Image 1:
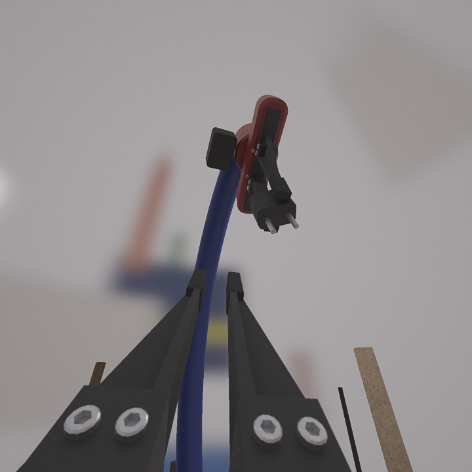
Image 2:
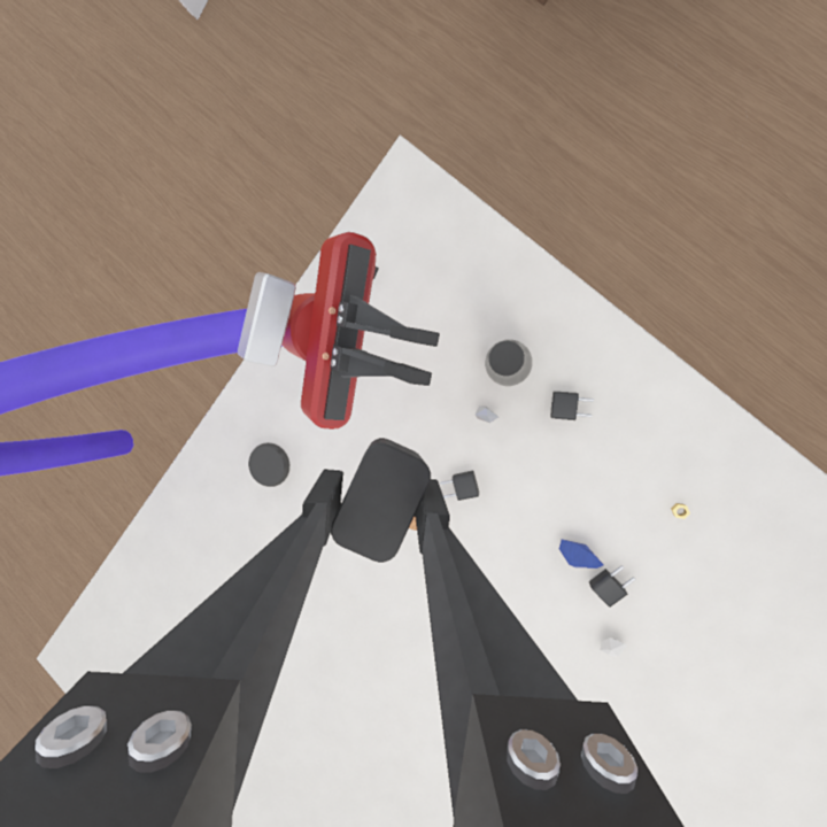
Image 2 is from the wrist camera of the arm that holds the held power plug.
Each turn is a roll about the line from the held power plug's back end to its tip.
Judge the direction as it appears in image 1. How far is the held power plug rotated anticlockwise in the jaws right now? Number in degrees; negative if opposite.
19

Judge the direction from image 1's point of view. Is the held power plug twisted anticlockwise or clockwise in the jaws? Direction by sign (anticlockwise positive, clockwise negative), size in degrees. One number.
19
